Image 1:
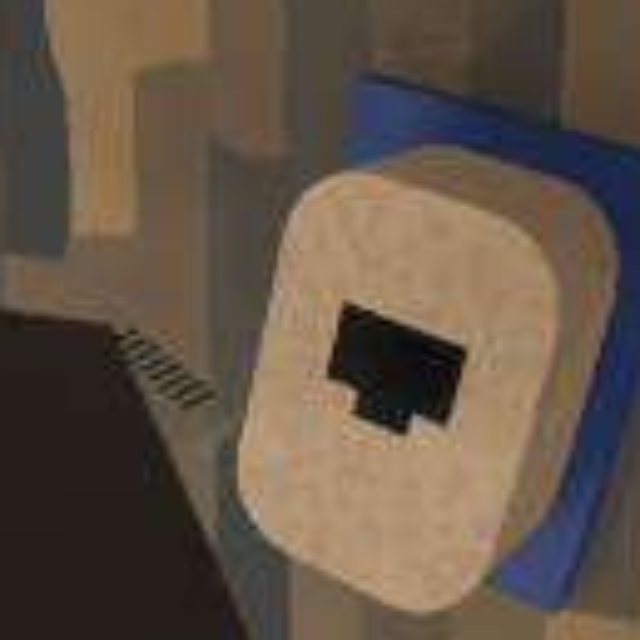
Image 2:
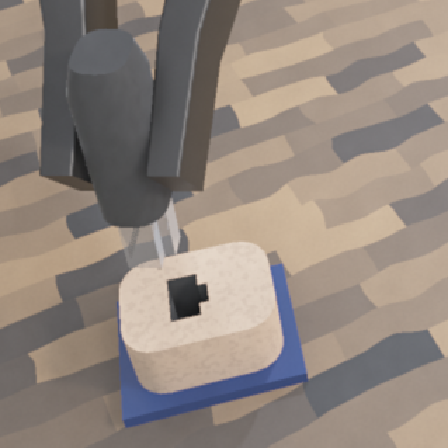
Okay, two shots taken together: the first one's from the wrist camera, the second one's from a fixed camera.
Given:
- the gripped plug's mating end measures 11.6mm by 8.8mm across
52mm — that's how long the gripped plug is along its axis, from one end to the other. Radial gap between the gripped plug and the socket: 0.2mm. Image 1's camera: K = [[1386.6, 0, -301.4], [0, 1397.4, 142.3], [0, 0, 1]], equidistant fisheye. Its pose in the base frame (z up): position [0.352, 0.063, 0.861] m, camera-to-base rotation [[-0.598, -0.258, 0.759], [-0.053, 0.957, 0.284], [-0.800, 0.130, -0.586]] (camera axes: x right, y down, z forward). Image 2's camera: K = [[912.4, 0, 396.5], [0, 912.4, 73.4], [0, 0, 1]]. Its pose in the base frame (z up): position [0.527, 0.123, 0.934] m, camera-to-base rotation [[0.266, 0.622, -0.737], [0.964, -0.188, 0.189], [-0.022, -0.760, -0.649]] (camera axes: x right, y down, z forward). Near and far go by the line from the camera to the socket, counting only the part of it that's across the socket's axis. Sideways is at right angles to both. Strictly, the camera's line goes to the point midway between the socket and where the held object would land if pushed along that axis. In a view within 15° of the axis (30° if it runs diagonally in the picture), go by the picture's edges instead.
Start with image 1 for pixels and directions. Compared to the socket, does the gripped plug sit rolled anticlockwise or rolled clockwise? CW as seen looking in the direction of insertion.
Clockwise
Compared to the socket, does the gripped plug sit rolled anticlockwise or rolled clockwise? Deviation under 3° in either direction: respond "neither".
Clockwise
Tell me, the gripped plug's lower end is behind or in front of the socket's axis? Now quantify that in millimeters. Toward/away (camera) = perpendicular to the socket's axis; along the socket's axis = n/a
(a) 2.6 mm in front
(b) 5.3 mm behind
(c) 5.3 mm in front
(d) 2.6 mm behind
d
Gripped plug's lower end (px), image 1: [160, 396]
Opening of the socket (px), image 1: [395, 363]
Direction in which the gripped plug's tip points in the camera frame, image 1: [0.80, -0.16, 0.58]
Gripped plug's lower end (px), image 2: [151, 246]
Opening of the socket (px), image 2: [183, 297]
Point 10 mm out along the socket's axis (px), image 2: [175, 270]
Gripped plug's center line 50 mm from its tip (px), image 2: [103, 59]
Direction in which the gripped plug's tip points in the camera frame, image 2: [-0.01, 0.77, 0.64]
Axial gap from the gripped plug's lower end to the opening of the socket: 26.6 mm
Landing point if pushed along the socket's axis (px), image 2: [174, 321]
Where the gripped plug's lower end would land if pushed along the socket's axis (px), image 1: [338, 310]
